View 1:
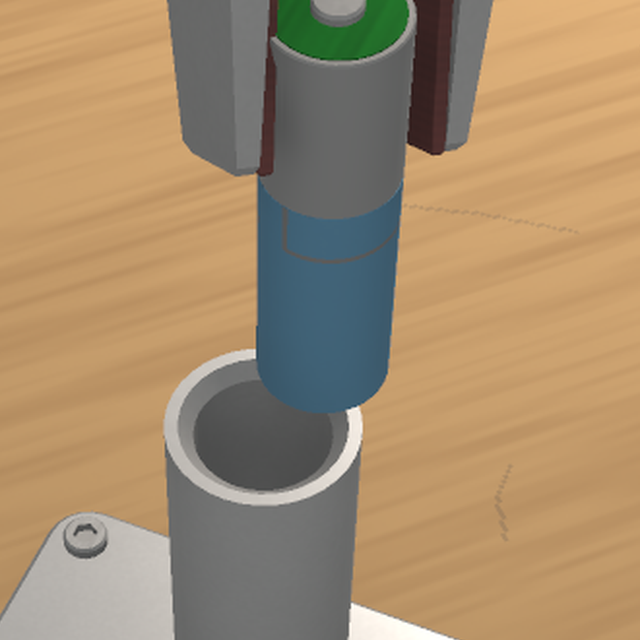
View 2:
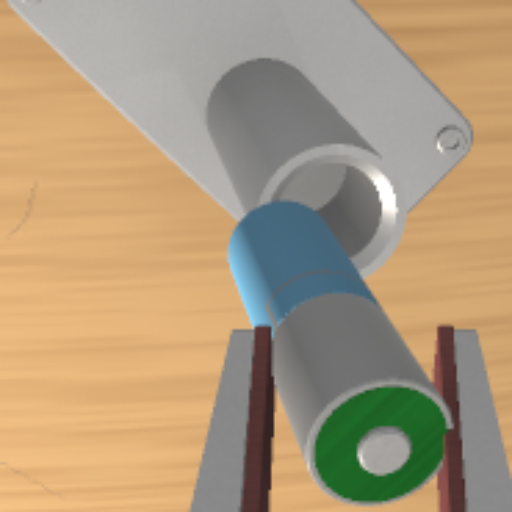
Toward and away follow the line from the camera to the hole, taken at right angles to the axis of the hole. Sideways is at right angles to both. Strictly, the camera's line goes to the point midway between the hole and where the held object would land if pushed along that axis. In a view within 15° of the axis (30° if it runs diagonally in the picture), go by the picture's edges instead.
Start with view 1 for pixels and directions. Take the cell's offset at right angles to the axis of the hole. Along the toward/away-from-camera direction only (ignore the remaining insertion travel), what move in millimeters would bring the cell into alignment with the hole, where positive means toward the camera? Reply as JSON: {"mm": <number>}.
{"mm": 5.7}
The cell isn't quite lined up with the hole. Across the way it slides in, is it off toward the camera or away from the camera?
away
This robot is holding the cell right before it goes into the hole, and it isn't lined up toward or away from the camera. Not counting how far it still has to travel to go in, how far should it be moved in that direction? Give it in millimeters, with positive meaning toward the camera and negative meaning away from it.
+5.7 mm
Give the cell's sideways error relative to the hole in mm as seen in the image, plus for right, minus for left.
+6.2 mm
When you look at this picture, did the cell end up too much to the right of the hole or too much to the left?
right
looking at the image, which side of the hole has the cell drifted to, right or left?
right
